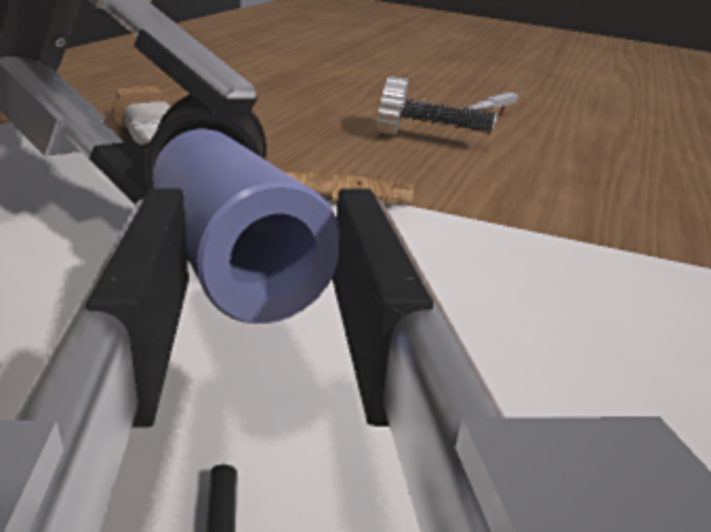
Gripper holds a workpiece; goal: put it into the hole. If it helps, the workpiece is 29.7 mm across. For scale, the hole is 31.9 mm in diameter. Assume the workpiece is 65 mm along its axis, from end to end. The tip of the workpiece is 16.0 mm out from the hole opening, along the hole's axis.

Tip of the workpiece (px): (202, 177)
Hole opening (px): (203, 171)
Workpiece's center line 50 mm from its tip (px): (250, 231)
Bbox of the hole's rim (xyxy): [156, 125, 250, 213]
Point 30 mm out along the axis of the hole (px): (192, 205)
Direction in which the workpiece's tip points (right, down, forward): [-0.33, -0.30, 0.89]
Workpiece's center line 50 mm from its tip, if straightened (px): (177, 254)
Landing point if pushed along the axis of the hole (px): (207, 161)
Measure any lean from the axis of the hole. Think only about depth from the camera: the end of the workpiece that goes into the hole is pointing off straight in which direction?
Away from the camera
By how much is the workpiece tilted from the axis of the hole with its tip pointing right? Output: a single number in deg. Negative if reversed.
-16
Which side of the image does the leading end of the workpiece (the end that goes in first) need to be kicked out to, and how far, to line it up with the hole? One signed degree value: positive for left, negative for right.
-16°
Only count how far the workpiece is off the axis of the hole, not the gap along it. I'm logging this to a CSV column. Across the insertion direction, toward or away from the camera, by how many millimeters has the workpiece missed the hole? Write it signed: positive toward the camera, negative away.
4
